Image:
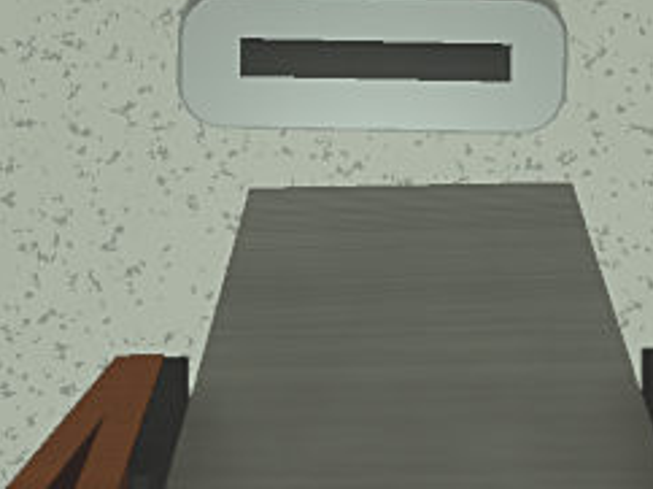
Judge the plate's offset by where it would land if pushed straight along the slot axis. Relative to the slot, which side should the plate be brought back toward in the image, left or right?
Left
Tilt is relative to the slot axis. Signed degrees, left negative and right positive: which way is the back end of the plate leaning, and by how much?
-1.7°
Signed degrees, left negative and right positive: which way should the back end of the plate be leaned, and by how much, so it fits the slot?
+1.7°
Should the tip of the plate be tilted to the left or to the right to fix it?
The tip should be tilted to the left.
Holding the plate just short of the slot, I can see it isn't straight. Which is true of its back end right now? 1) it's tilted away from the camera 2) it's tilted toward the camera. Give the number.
2
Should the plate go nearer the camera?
Yes
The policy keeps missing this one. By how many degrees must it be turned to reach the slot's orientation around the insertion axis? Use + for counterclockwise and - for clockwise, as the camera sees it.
-3.0°
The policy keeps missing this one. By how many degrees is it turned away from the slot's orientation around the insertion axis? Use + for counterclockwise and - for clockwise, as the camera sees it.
3.0°
